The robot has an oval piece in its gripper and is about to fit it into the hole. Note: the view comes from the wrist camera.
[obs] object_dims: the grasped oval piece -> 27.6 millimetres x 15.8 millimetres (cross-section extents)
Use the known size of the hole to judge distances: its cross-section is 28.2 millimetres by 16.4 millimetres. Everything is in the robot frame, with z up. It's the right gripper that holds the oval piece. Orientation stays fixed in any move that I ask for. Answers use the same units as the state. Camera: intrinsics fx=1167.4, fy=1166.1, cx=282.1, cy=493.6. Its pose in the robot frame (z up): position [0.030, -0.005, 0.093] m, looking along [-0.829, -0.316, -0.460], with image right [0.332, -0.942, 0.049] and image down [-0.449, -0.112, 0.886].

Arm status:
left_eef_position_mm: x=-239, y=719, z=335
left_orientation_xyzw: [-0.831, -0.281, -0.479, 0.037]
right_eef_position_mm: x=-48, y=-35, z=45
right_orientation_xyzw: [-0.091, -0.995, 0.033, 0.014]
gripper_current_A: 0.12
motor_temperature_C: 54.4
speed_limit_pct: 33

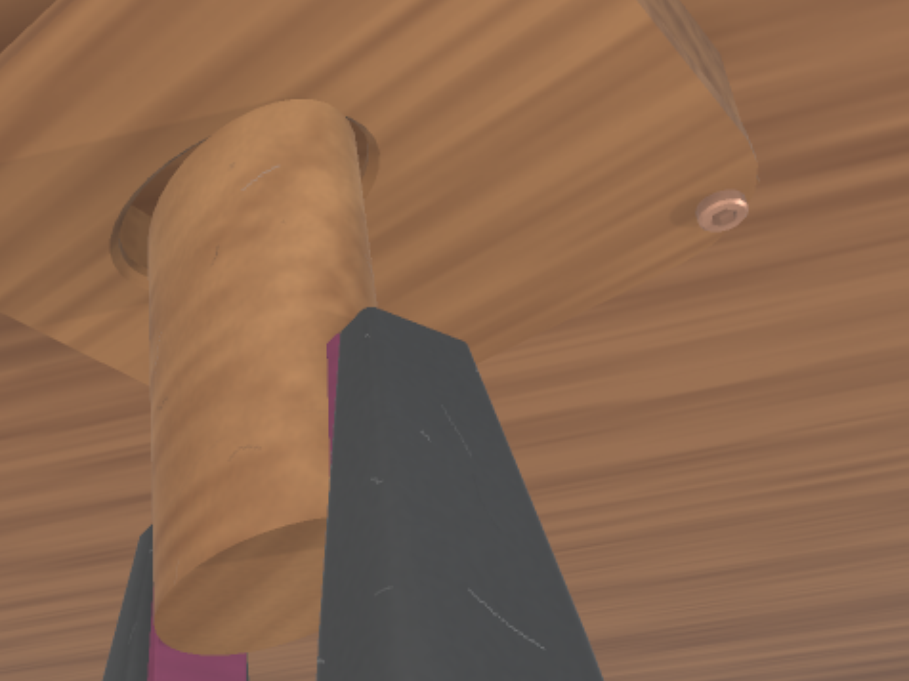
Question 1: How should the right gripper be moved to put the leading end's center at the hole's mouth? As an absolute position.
x=-49, y=-35, z=45

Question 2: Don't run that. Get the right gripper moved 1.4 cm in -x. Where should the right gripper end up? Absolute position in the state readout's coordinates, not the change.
x=-62, y=-35, z=45
